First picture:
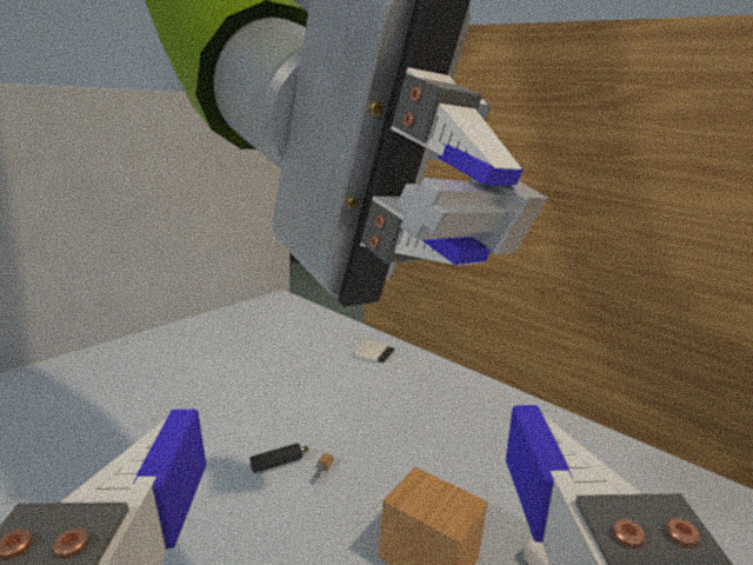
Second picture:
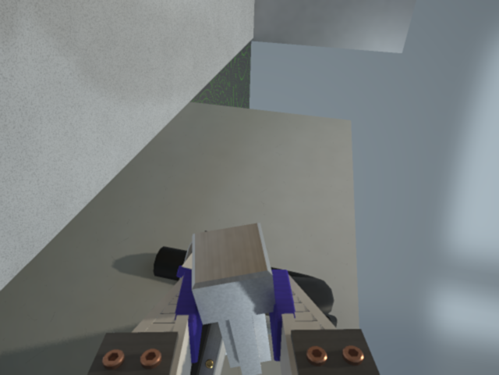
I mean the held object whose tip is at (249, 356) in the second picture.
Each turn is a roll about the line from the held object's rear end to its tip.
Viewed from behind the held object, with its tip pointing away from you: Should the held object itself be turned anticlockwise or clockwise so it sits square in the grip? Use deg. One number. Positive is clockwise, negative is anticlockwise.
6
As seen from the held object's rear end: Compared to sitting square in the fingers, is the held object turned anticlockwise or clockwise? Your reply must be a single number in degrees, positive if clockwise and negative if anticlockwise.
-6
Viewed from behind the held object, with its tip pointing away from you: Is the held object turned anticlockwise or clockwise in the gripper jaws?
anticlockwise
